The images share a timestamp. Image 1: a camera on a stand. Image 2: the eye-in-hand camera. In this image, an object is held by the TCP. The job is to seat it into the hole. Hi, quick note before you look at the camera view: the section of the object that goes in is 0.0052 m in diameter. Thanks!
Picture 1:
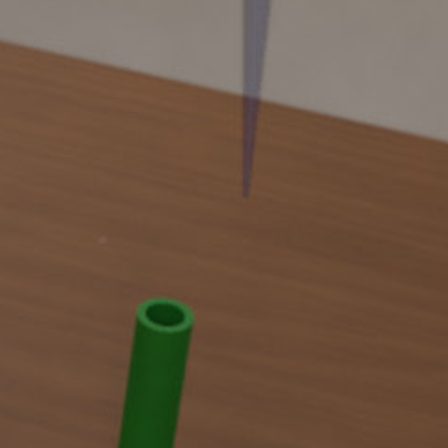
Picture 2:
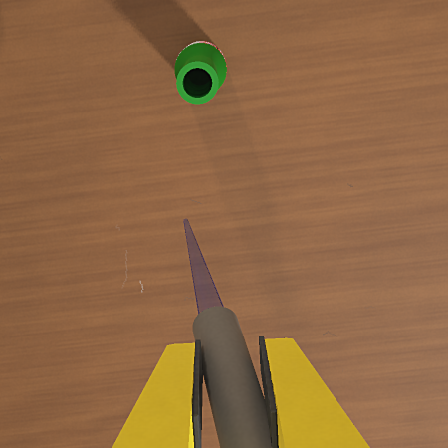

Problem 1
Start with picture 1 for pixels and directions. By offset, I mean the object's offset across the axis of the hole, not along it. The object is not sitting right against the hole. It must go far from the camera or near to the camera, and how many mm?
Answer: Near to the camera, by 28.1 mm.
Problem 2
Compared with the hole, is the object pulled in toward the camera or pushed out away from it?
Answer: Pushed out
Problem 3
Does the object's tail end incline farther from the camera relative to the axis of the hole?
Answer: yes
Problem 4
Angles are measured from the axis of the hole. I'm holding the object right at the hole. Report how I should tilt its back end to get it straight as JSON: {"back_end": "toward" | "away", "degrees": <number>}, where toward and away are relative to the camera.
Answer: {"back_end": "toward", "degrees": 16}
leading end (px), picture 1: (245, 197)
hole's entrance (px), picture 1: (165, 314)
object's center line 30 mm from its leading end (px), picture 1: (255, 27)
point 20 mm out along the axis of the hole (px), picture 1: (180, 212)
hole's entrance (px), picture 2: (197, 82)
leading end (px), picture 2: (185, 220)
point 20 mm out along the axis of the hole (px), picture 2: (195, 90)
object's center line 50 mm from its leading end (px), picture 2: (227, 367)
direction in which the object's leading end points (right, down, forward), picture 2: [-0.14, -0.44, 0.89]
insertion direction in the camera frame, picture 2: [0.02, -0.22, 0.98]
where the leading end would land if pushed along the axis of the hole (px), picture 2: (186, 212)
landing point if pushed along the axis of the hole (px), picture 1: (239, 232)
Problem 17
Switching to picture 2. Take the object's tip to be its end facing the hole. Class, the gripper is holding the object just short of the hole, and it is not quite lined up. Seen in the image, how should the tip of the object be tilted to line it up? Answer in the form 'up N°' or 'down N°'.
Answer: down 14°
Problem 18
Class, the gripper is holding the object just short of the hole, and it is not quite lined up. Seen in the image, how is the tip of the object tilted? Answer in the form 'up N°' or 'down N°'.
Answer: up 14°
